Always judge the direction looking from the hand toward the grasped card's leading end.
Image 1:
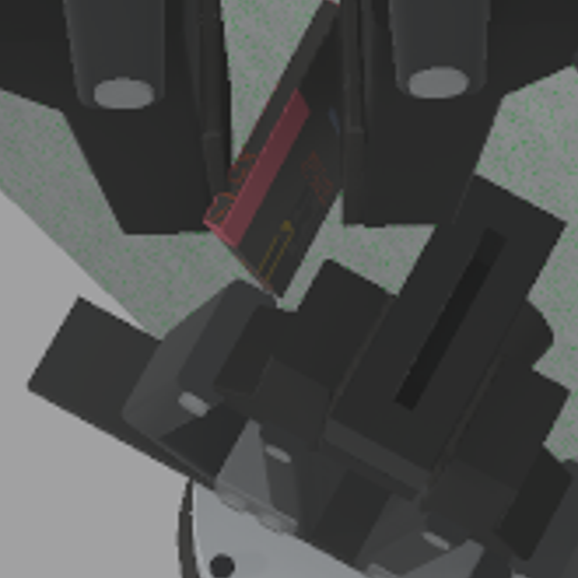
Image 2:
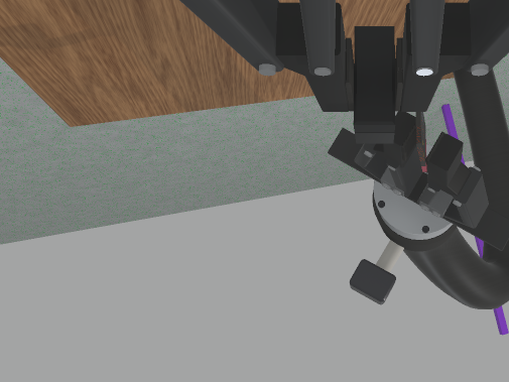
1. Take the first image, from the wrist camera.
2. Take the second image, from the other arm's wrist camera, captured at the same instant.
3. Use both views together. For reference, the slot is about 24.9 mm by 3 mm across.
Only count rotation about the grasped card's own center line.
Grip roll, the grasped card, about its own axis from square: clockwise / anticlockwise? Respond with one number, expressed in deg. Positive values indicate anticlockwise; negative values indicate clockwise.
-31

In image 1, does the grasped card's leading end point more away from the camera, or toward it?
Away
